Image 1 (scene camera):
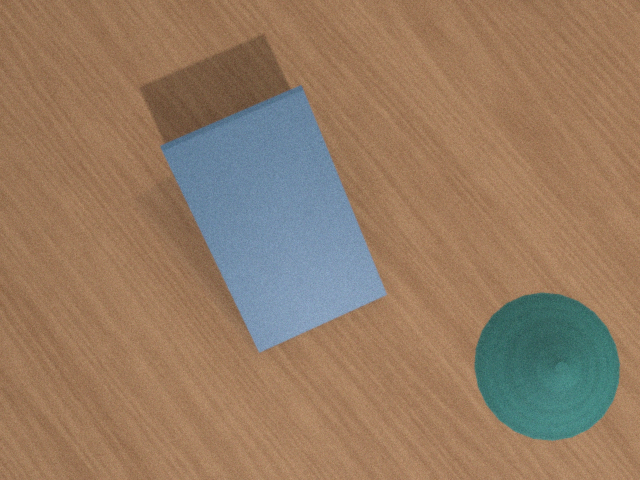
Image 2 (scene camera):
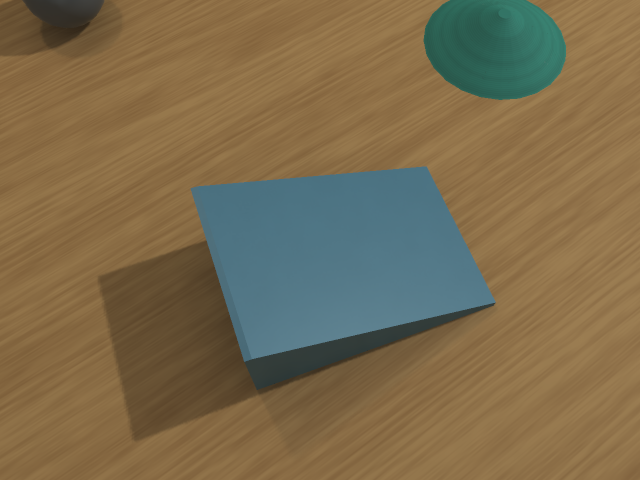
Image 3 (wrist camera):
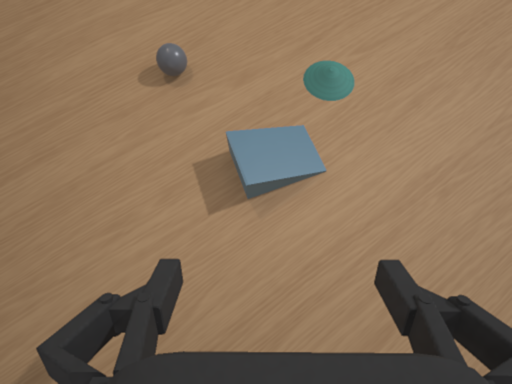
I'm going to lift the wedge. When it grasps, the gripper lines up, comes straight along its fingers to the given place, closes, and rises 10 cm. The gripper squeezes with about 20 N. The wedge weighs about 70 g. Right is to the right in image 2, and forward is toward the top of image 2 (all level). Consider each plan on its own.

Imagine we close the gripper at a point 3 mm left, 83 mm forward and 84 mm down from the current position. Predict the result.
It slips out as the fingers close.

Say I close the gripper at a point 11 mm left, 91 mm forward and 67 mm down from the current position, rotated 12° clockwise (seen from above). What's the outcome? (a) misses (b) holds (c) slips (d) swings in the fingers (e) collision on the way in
c

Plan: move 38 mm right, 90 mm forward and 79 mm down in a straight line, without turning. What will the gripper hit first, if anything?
The wedge
